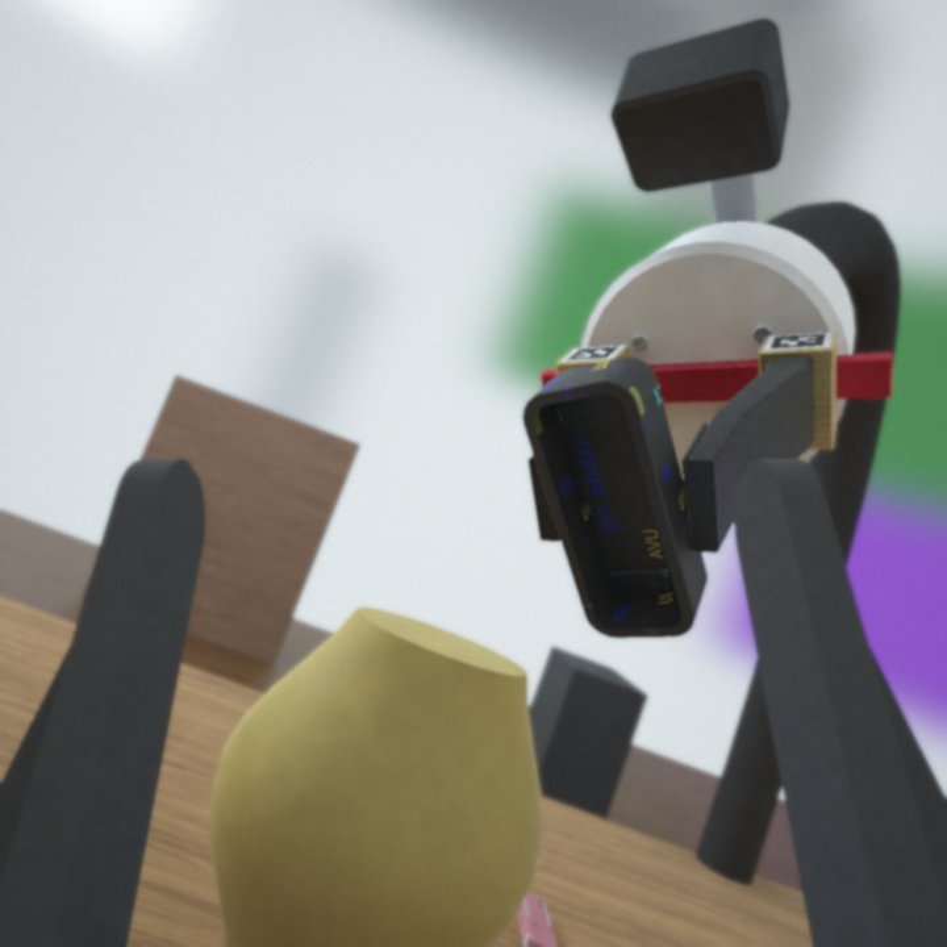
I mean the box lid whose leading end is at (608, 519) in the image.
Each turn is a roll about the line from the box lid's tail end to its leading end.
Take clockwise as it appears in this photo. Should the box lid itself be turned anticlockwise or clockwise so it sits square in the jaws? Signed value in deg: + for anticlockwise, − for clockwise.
-9.3
